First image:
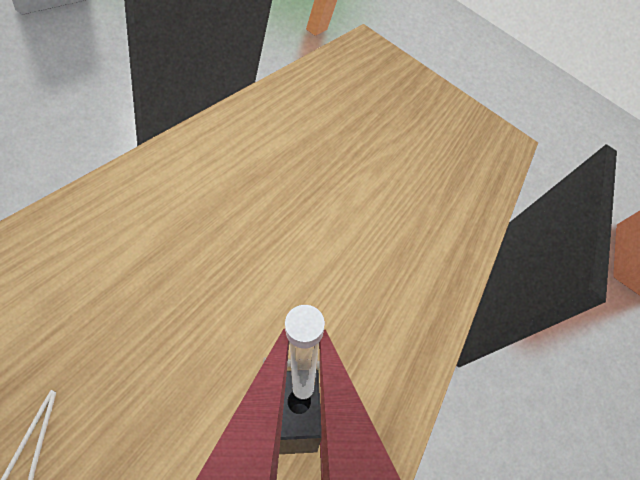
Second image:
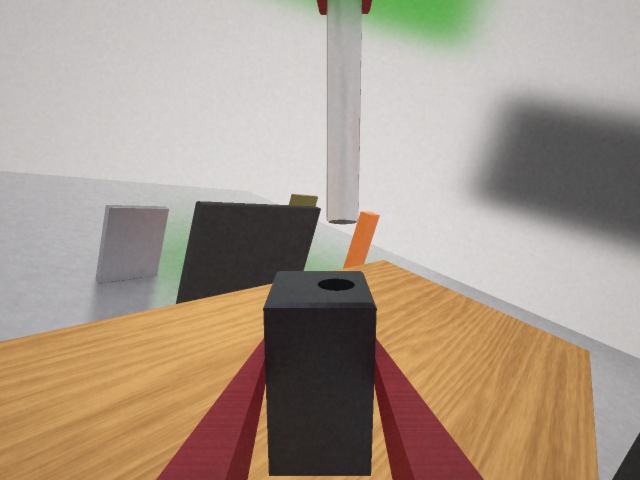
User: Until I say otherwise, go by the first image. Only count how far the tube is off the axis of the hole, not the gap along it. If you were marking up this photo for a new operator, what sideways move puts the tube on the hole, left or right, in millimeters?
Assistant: Left, 2.1 mm

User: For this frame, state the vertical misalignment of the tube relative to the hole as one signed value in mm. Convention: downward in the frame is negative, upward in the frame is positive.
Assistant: +1.5 mm

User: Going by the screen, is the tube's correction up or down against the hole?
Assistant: The correction is down on the screen.

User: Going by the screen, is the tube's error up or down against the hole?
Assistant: The error is up on the screen.
